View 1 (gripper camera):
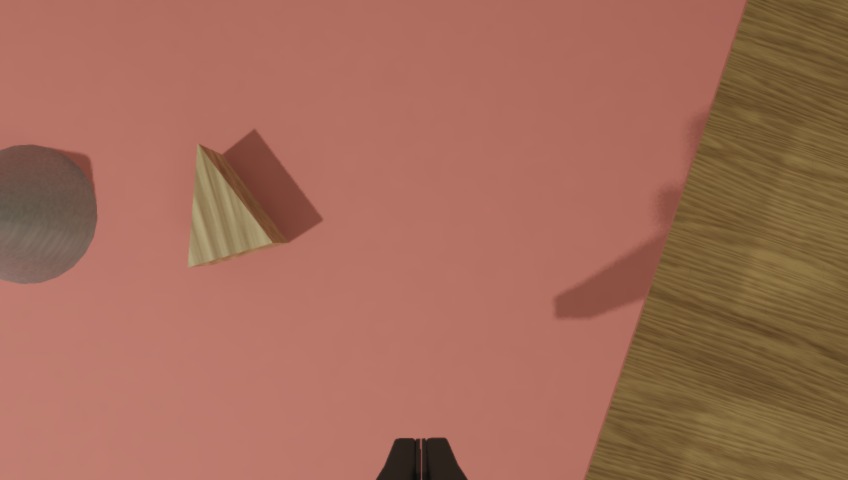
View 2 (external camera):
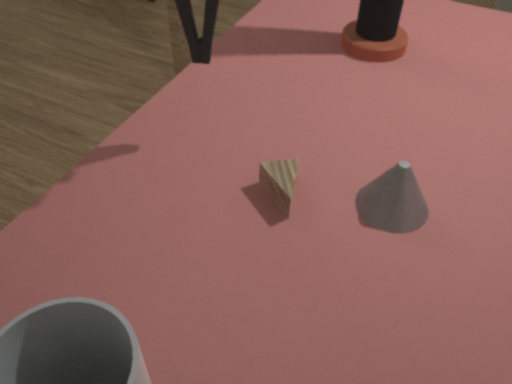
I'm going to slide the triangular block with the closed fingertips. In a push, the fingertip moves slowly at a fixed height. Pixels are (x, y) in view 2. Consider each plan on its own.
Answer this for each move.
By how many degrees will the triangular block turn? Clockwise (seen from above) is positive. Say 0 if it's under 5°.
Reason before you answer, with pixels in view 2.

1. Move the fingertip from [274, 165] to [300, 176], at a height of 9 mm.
Center of mass: [282, 182]
Looking along the push, its line passes 21 mm left of the center of mass.
Pushing on the left turns it clockwise.
Answer: 27

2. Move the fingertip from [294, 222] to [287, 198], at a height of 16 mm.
Center of mass: [282, 182]
The line of the push goes through the center of mass.
That leaves almost no lever to turn it.
Answer: 0
